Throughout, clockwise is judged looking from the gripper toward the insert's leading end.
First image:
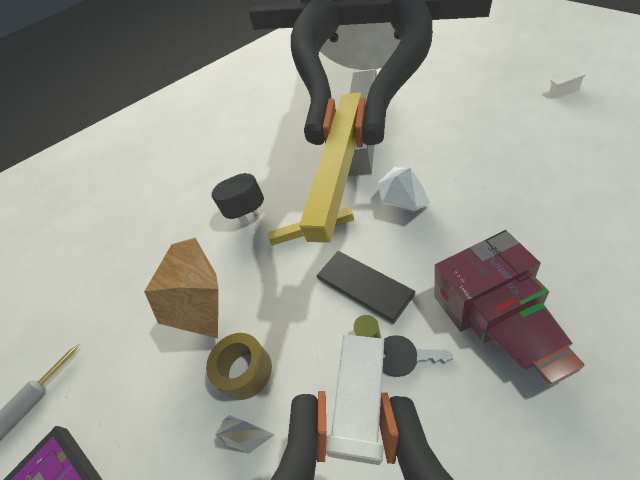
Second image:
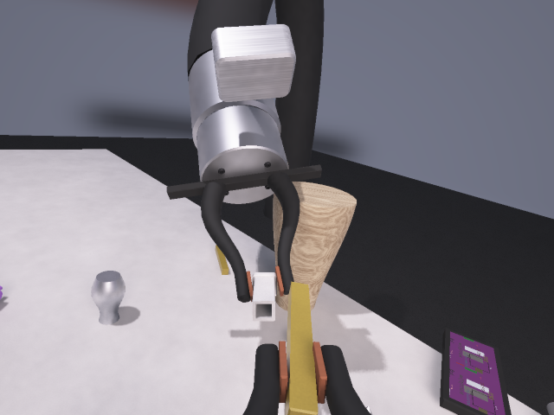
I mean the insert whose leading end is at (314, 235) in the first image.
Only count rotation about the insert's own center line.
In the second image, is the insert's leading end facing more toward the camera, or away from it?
Away

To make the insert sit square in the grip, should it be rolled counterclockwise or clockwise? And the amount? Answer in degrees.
Counterclockwise, 8 degrees
